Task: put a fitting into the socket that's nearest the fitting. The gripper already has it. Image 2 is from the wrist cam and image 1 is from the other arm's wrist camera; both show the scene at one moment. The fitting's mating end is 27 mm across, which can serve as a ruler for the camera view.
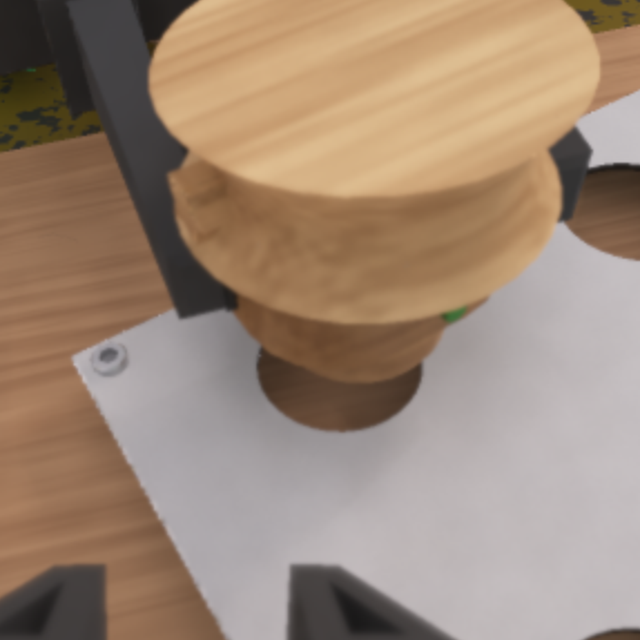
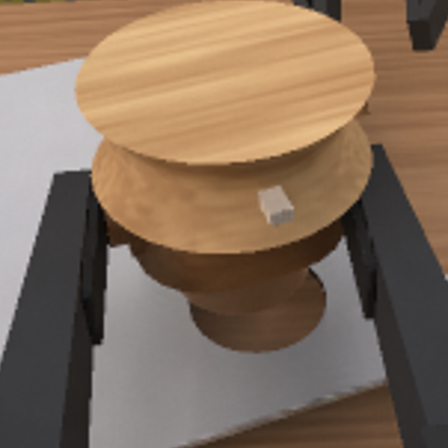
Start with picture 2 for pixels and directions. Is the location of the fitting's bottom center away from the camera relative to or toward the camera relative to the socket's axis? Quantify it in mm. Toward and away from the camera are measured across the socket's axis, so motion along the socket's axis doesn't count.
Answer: 0.3 mm toward
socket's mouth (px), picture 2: [257, 299]
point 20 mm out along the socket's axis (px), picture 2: [252, 224]
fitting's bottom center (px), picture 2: [239, 265]
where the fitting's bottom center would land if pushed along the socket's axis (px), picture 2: [242, 301]

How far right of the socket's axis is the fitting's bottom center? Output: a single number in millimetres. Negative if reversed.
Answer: -3.0
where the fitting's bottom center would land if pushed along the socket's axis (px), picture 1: [355, 357]
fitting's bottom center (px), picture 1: [356, 317]
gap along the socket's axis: 10.1 mm
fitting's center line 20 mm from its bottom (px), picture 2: [233, 186]
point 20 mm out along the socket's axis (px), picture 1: [339, 278]
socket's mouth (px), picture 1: [338, 362]
